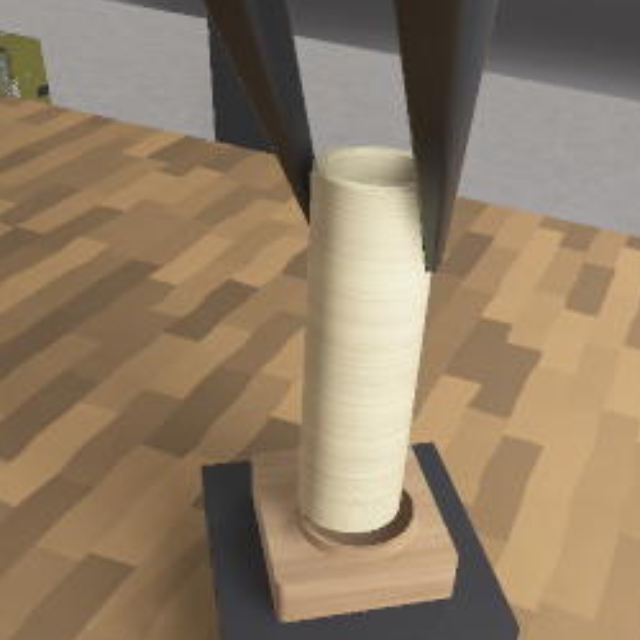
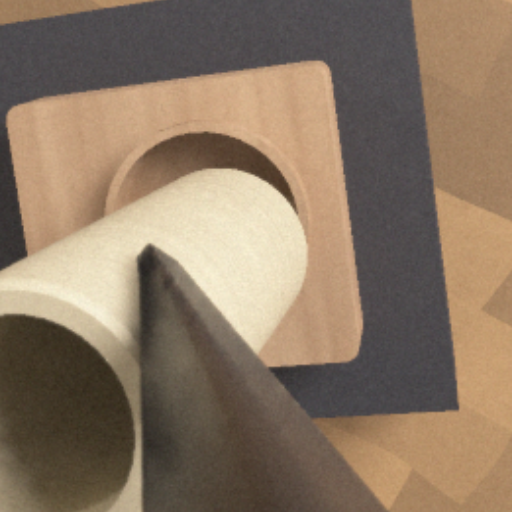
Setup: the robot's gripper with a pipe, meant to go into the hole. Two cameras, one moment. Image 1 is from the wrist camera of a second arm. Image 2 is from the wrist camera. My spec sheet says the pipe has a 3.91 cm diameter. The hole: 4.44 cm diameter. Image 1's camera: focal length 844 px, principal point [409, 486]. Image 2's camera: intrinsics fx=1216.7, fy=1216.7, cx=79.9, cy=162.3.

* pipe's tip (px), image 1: [349, 499]
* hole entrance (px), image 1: [358, 506]
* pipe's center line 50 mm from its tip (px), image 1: [359, 388]
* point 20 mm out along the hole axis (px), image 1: [360, 468]
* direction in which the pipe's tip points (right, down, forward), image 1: [-0.11, 0.78, 0.61]
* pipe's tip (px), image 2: [221, 252]
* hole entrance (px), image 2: [204, 224]
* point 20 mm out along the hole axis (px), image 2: [188, 242]
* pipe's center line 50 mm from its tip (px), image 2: [167, 300]
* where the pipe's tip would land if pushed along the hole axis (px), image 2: [227, 244]
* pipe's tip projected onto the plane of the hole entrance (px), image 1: [348, 516]
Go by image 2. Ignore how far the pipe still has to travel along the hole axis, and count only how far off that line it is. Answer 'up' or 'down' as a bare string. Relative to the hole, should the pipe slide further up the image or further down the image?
up
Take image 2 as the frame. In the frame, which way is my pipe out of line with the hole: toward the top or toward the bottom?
bottom
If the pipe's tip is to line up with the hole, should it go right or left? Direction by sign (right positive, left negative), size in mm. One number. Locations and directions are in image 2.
-5.6
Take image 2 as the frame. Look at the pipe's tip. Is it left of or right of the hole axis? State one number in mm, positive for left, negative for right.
-5.6
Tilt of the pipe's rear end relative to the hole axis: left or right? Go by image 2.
left
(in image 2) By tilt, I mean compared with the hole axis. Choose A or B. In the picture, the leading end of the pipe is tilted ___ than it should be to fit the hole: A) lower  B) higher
A
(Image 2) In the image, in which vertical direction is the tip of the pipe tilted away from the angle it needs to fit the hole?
Down
